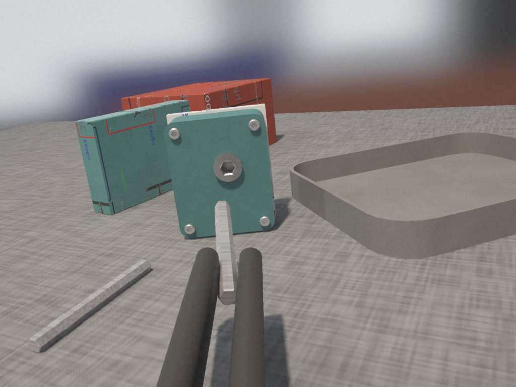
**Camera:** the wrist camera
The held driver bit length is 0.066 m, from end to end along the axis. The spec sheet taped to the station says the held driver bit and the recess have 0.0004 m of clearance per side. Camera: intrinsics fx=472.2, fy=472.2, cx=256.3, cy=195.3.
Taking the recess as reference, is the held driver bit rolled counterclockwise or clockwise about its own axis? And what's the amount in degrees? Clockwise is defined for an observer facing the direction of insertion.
Clockwise, 6°

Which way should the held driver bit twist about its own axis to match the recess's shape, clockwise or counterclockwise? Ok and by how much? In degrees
Counterclockwise, 6°

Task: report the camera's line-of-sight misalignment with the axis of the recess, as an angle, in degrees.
14°

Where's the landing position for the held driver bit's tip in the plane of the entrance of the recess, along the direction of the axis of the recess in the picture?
[226, 178]

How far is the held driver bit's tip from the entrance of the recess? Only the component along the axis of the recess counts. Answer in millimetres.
Can't tell exactly from nearly end-on: roughly 31 to 56 mm. A look from the side would help.

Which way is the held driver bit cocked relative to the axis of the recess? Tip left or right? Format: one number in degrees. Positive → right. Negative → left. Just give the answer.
-6

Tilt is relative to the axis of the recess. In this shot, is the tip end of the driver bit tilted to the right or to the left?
It's tilted to the left.

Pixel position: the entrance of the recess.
[227, 167]

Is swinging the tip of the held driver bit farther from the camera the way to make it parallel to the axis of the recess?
Yes

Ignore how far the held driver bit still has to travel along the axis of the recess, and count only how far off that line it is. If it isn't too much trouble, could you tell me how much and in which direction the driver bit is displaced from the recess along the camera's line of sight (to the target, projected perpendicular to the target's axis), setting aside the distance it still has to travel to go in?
5.8 mm away from the camera

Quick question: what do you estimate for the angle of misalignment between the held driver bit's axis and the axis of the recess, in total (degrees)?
7°
